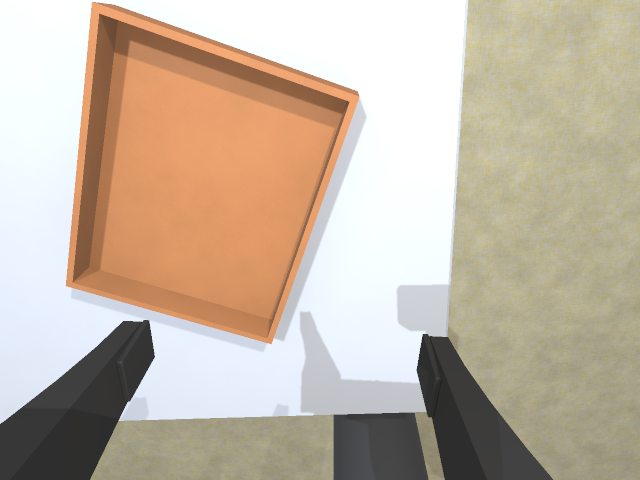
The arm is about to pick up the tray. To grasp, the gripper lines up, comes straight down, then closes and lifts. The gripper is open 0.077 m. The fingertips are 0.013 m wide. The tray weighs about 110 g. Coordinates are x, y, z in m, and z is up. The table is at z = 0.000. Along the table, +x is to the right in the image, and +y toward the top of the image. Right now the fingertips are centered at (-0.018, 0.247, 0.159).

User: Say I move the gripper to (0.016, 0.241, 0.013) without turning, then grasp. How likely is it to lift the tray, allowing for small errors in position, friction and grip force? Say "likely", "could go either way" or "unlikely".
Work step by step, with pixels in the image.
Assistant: Open fingertips: (302, 192) and (432, 198)
Their height above the table: 0.013 m
Way in: clear.
The fingers overlap it by 0.011 m from their tips.
Width at the pads: 0.008 m
Once gripped, the pads press on it head-on.
Weight: about 110 g
Center of mass: (204, 191), 0.071 m horizontally from the middle of where it's gripped
The pads can hold that.
Answer: likely

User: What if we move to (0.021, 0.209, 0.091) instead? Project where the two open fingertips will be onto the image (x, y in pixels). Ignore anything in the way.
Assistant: (305, 313) and (471, 322)

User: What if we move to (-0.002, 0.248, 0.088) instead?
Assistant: (250, 233) and (428, 241)
